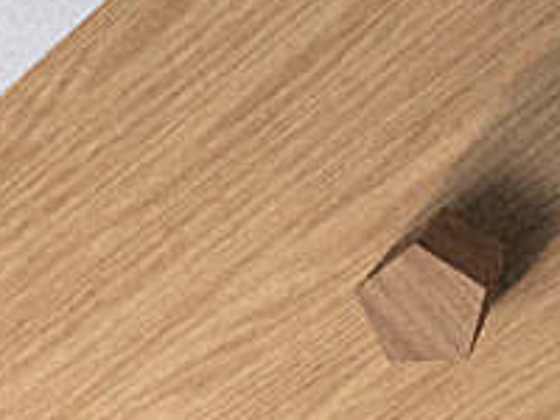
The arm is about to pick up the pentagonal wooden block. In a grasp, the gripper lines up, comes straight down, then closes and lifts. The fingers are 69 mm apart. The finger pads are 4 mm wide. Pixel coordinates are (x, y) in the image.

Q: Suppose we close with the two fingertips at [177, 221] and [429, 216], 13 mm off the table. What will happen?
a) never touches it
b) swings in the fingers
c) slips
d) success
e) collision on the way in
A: e
